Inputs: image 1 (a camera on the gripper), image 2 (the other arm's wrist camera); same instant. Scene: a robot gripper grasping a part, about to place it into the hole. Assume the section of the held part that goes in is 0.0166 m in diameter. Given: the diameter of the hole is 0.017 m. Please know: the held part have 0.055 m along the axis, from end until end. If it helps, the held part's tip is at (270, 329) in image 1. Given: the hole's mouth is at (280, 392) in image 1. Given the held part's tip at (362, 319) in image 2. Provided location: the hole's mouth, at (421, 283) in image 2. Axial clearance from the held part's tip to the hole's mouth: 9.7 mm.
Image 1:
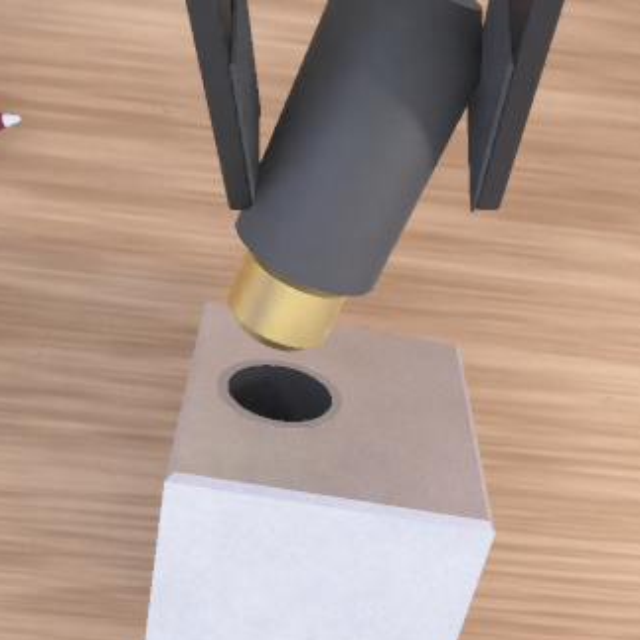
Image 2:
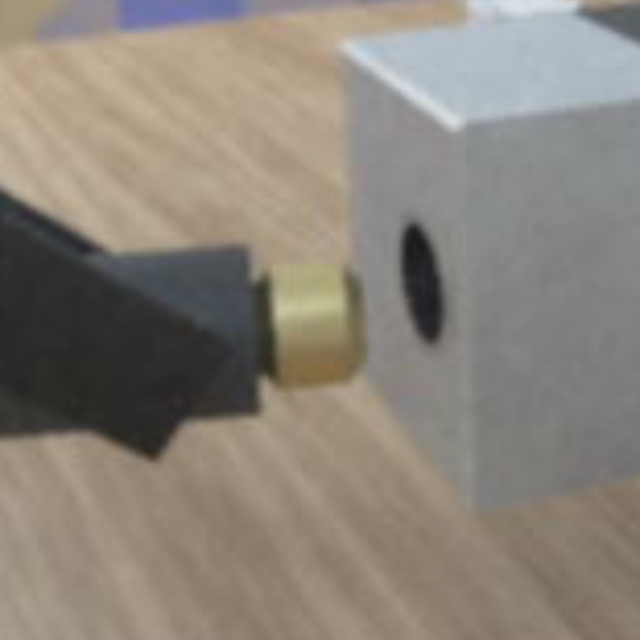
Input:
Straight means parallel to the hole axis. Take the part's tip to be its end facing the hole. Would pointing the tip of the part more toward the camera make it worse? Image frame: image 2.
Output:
Yes
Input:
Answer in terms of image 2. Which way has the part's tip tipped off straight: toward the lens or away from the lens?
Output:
Toward the lens, by 12.3°.
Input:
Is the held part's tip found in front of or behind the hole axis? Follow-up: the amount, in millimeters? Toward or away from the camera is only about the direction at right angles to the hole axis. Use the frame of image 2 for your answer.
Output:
in front, 1.9 mm
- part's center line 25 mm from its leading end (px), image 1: (336, 187)
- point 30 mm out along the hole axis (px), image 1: (313, 216)
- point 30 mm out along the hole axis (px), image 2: (204, 321)
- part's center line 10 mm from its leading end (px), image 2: (286, 326)
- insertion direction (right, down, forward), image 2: [0.92, -0.14, 0.38]
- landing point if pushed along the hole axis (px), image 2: (430, 307)
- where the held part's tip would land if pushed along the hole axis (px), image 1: (261, 381)
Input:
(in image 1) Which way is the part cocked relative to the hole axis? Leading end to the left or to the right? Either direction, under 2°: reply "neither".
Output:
left
